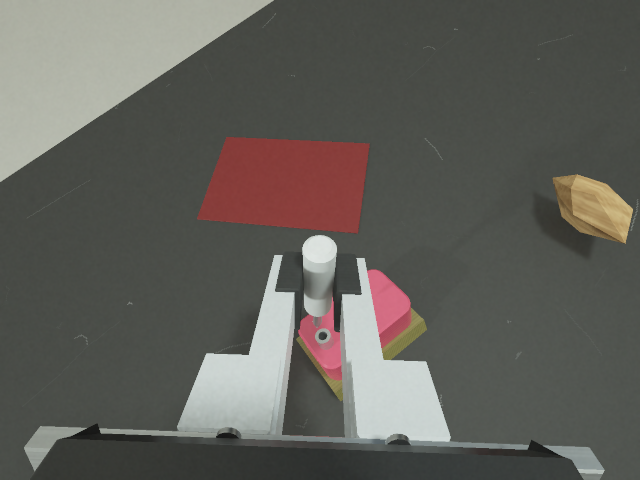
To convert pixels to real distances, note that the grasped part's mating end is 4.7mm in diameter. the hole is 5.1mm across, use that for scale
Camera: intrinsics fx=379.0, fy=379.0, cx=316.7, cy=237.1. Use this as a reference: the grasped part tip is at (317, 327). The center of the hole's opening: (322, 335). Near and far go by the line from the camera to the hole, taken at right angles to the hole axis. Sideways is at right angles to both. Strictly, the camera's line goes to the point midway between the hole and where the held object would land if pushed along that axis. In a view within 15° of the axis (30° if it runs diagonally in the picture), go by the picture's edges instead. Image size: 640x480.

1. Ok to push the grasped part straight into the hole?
No. Swing the grasped part's back end 12° to the left and 7° further from the camera, pivoting on its tip. Shift the grasped part 0.6 mm to the right. Then slide it straight in.
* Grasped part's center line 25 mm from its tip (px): (317, 306)
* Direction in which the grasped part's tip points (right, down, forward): [-0.01, 0.60, 0.80]
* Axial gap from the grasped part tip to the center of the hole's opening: 11.1 mm
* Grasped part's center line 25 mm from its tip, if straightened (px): (305, 305)
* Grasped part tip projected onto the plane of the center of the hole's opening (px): (321, 335)
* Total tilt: 14°
